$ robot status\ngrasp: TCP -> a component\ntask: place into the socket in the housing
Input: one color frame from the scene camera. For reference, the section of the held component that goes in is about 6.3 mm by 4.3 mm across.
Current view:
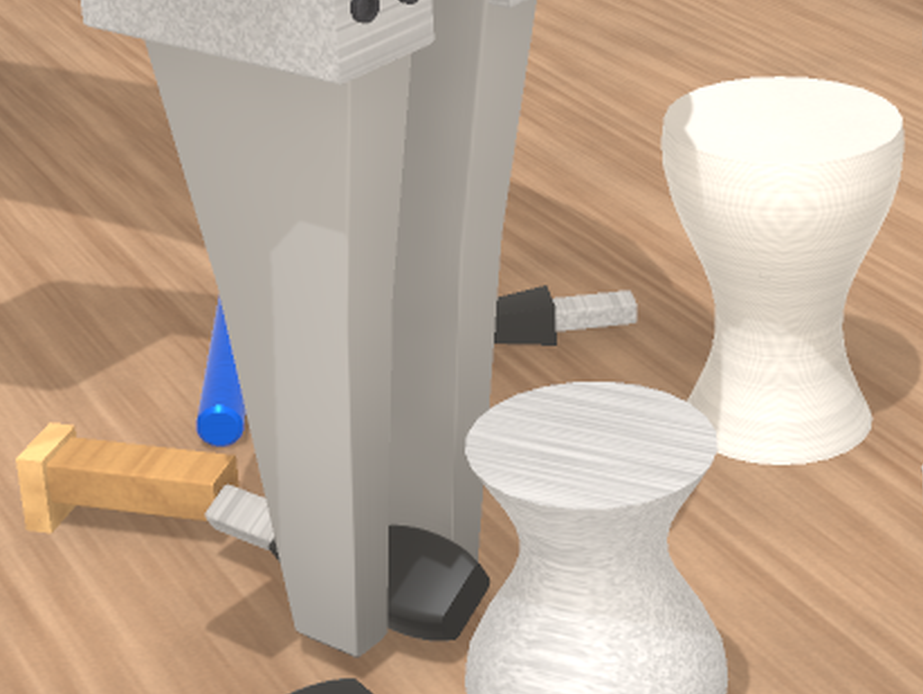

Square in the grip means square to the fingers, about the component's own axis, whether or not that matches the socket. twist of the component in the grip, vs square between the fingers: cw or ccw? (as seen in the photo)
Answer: ccw
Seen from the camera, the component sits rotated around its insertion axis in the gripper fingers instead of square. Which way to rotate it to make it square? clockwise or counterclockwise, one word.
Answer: clockwise
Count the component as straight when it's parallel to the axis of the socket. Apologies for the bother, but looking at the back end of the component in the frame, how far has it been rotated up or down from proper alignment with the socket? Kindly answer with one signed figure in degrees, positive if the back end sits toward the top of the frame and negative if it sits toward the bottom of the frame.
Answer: -11°
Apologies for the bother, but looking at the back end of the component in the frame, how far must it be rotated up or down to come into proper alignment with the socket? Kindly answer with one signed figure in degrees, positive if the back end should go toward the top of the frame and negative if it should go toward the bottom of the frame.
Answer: +11°
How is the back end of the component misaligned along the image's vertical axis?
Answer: Tilted down
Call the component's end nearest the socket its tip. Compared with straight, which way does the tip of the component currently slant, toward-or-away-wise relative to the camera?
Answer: Away from the camera
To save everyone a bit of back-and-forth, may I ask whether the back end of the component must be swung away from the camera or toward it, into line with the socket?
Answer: Away
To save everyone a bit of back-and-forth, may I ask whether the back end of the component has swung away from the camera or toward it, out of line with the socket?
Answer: Toward
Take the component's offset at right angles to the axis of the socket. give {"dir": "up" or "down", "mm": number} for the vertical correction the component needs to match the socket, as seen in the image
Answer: {"dir": "up", "mm": 2.8}
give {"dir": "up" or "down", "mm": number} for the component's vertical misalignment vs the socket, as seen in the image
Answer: {"dir": "down", "mm": 2.8}
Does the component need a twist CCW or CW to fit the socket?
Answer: It needs a 29° twist CW.
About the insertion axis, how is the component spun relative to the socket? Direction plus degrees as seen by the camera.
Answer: CCW 29°
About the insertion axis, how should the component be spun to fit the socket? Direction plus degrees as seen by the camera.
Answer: CW 29°
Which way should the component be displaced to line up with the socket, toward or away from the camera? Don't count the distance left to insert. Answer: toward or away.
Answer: away
